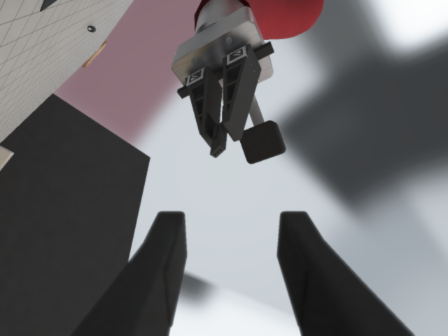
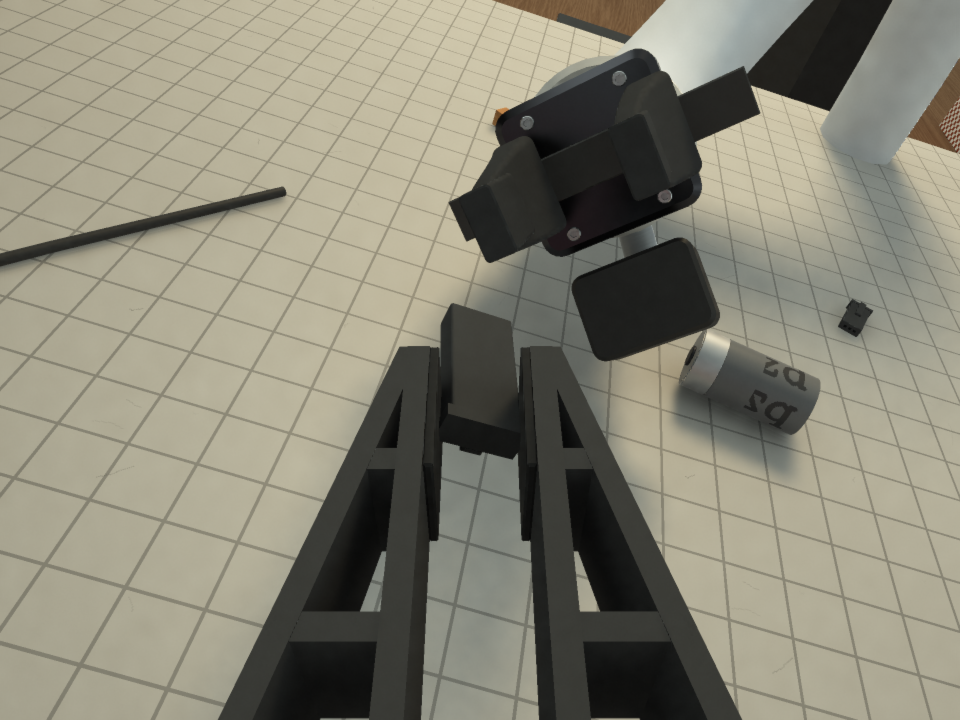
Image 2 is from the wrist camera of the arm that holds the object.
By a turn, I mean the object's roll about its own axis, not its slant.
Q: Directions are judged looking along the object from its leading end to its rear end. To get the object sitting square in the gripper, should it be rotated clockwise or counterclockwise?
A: Clockwise
